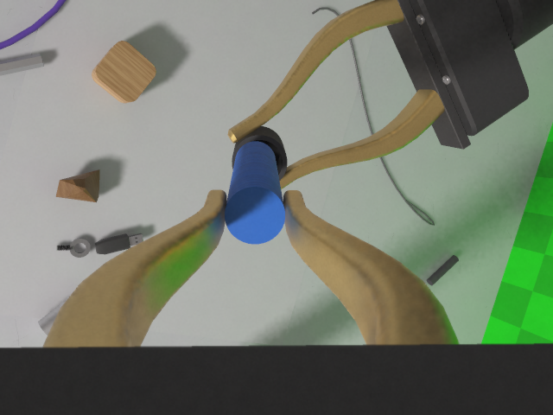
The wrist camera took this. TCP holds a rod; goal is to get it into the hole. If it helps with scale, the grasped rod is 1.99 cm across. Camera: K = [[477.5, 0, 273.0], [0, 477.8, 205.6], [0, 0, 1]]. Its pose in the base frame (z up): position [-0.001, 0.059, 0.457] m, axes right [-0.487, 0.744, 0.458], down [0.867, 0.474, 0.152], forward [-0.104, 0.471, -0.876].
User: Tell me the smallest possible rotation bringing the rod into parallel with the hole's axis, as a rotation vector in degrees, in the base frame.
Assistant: [0, 0, 0]

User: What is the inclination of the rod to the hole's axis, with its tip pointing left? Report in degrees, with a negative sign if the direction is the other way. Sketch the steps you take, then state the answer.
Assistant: Tip at [255, 161]
50 mm back along its center line: [255, 188]
If it were straight, that would be at [255, 188]
The difference has a component of 0.2 px left
At about 2.54 px/mm, that's 0.2 / 2.54 = 0.1 mm
Its back end leans asin(0.1 / 50) = 0° that way
Final answer: 0

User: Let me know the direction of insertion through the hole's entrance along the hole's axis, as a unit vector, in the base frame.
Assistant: [-0.35, 0.28, -0.90]

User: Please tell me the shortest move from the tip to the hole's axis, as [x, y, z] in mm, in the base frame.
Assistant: [-0.4, 2.0, 0.8]

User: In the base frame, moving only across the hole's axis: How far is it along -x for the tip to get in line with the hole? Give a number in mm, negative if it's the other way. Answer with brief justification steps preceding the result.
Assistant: Move right ≈ 2.0 mm, along [-0.50, 0.75, 0.43]
Move down in the image ≈ 0.8 mm, along [0.79, 0.60, -0.12]
x: 2.0 × -0.5 + 0.8 × 0.79 = -0.4 mm
Final answer: +0.4

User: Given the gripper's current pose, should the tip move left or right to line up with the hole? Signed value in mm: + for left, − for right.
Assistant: -2.0

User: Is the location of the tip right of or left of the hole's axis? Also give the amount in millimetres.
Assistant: Left, 2.0 mm

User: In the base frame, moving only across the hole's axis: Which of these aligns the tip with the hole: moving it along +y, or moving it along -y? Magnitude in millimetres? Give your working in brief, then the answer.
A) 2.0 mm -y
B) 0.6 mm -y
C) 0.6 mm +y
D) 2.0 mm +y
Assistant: Move right ≈ 2.0 mm, along [-0.50, 0.75, 0.43]
Move down in the image ≈ 0.8 mm, along [0.79, 0.60, -0.12]
y: 2.0 × 0.75 + 0.8 × 0.6 = 2.0 mm
Final answer: D
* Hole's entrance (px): [259, 162]
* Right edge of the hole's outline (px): [282, 162]
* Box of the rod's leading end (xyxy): [235, 141, 275, 180]
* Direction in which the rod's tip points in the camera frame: [-0.03, -0.30, 0.95]
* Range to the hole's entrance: 23.7 cm
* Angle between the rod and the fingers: 0°

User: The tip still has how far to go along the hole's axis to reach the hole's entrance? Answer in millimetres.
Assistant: Unclear when looking along the axis: about 0 to 18 mm. A side view would help.
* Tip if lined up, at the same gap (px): [259, 162]
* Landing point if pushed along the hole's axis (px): [255, 161]
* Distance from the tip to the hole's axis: 2.2 mm
